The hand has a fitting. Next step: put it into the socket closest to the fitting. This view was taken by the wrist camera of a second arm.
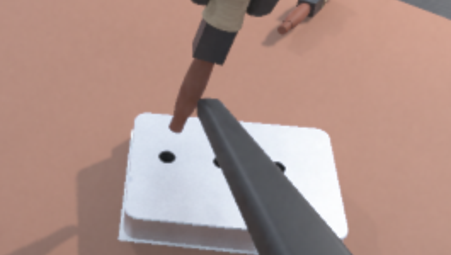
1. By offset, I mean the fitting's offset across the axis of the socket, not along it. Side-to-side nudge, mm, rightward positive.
-1.5 mm
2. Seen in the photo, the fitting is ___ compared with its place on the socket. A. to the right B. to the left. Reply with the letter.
A
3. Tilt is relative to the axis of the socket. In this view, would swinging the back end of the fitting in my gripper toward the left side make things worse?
No
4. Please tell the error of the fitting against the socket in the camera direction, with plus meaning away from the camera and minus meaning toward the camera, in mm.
+2.4 mm
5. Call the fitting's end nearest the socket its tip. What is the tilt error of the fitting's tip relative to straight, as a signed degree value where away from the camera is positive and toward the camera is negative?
-7°
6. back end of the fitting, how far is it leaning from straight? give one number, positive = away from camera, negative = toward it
+7°
